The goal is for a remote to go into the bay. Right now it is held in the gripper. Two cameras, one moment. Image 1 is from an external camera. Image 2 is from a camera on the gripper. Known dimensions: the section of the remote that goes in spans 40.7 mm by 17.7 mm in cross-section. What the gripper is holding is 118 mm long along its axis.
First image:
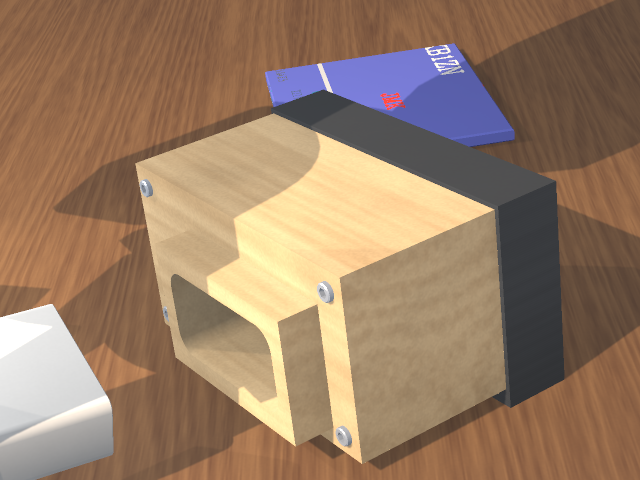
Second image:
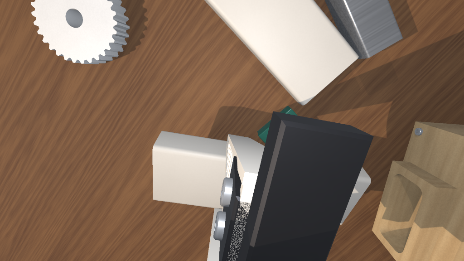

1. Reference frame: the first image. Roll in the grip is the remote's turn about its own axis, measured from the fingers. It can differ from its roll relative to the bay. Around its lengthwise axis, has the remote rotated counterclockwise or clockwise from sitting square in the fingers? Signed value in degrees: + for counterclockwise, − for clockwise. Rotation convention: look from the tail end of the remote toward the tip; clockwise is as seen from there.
-14.9
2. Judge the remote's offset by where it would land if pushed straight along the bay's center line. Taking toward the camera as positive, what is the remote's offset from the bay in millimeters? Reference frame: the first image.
-9 mm
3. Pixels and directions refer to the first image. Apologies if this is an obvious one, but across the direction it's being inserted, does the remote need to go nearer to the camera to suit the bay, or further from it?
nearer
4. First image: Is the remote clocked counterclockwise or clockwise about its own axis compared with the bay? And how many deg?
clockwise, 14.5 degrees
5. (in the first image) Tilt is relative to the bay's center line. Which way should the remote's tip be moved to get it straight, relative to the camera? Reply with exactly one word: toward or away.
away
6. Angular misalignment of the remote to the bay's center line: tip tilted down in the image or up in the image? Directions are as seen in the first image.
down
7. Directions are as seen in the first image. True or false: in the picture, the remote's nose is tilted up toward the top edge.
False
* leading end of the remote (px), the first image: [81, 377]
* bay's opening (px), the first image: [222, 341]
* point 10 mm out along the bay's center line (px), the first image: [187, 356]
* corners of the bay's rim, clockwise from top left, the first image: [167, 268], [267, 333], [280, 419], [182, 347]
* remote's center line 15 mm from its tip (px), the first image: [21, 395]
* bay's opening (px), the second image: [398, 212]
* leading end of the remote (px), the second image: [348, 194]
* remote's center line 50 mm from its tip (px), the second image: [271, 182]
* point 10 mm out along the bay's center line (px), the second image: [382, 211]
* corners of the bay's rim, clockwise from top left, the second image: [395, 171], [424, 190], [401, 257], [377, 229]
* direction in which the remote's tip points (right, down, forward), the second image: [0.98, 0.16, 0.08]
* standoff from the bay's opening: 34 mm
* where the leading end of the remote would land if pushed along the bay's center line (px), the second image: [403, 198]
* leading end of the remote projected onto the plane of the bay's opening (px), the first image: [200, 325]
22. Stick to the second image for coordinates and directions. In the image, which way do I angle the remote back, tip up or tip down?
Tip up
